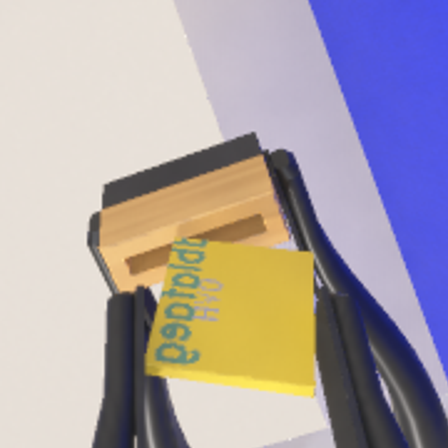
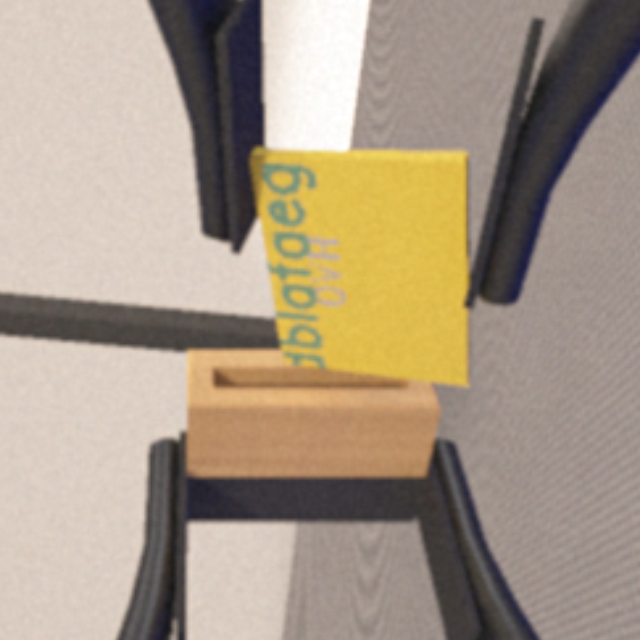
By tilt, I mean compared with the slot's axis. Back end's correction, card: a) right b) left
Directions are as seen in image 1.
a
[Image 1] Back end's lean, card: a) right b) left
b
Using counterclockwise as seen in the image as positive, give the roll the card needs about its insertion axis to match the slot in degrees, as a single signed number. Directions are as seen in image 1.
22
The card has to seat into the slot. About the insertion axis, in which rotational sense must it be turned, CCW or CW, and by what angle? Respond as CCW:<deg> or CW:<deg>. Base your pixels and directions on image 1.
CCW:22
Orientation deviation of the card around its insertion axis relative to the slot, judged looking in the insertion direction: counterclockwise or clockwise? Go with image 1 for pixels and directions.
clockwise
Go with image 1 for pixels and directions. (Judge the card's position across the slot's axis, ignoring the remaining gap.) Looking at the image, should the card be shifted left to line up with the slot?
Yes
